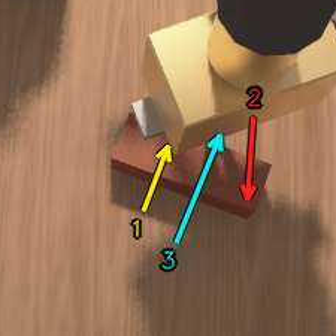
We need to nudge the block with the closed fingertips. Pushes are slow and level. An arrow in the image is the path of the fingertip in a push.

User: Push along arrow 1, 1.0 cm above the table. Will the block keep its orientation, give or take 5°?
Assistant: No
